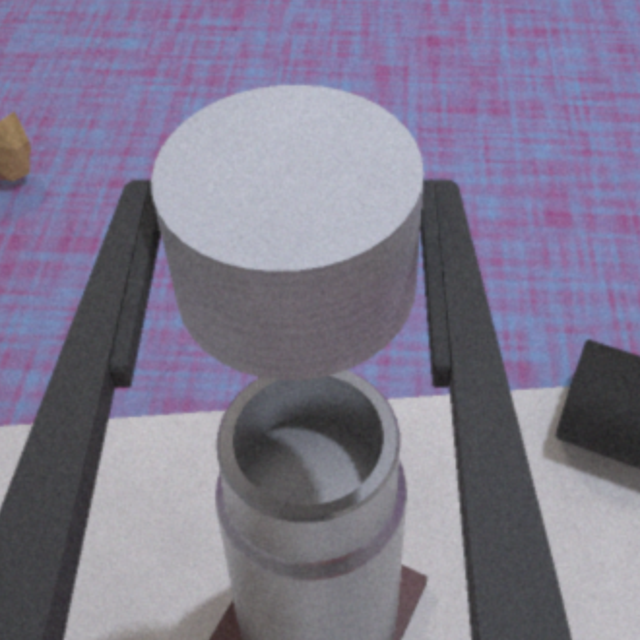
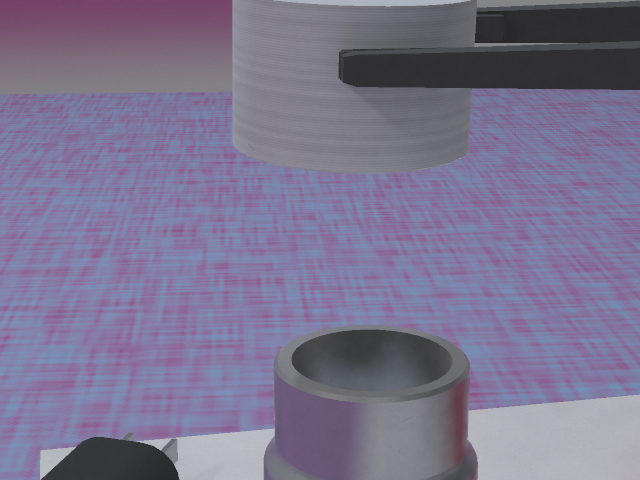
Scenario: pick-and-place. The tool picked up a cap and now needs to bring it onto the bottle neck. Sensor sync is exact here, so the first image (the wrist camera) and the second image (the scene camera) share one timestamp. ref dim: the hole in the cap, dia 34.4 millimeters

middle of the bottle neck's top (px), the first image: [308, 435]
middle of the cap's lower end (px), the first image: [296, 281]
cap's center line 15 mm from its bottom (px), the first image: [291, 215]
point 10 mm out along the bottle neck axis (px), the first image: [306, 403]
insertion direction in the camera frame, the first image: [0.00, 0.72, 0.70]
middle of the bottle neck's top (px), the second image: [371, 358]
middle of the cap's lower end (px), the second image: [350, 144]
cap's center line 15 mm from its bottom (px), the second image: [353, 51]
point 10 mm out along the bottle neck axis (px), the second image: [372, 303]
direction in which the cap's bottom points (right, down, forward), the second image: [-0.02, 0.95, 0.30]
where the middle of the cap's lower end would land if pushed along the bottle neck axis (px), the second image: [348, 361]
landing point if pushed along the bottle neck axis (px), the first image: [304, 416]
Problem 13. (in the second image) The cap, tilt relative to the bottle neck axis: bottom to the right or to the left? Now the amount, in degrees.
1° left
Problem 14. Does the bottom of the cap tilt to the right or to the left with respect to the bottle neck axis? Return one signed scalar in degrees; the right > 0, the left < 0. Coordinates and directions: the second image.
-1
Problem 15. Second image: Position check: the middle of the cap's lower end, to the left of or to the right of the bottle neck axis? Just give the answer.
left
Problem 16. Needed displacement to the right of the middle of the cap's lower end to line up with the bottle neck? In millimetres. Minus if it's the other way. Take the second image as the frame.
4
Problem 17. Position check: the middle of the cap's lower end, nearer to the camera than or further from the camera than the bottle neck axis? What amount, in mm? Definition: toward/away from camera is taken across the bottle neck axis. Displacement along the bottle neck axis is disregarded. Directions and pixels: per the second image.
1 mm nearer
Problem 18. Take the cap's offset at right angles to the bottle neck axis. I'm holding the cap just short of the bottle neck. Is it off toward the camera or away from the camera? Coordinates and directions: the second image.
It's off toward the camera.
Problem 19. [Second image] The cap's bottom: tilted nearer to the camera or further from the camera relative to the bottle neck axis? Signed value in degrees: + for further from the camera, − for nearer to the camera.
1
